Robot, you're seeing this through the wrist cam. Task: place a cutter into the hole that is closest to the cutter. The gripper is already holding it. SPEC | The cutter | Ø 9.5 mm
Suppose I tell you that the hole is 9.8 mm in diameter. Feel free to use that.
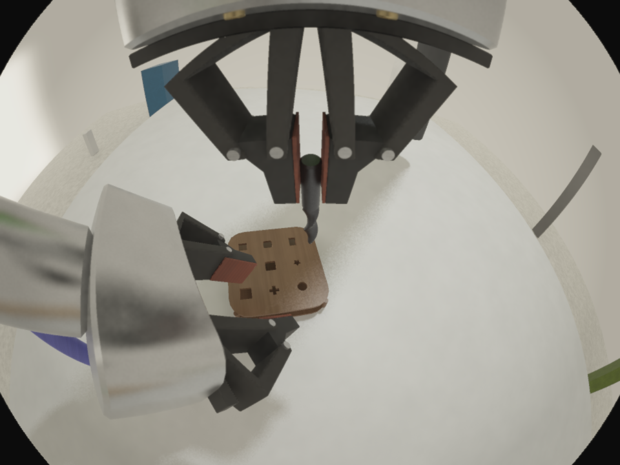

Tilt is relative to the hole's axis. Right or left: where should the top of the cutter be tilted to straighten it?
right
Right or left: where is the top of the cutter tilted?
left
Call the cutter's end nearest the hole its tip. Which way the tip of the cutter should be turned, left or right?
It should be turned to the left.
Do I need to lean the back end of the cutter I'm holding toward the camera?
No.
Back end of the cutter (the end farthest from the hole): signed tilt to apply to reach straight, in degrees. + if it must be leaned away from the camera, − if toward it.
14°
